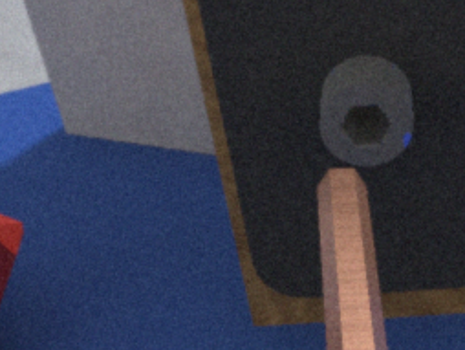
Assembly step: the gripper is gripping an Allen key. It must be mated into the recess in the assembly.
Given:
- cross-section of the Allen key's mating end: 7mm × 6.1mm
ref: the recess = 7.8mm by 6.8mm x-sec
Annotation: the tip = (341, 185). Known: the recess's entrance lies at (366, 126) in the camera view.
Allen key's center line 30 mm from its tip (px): (354, 321)
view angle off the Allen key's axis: 33.2°
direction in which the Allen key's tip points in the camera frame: [-0.05, -0.62, 0.78]
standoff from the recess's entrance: 12.0 mm
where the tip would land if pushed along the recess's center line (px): (343, 142)
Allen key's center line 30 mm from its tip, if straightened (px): (335, 322)
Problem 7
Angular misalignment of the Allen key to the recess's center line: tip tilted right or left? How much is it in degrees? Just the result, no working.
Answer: left, 4.4°
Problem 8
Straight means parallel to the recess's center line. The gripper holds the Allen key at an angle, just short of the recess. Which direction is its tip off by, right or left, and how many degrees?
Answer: Left, 4.4 degrees
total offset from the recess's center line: 4.5 mm
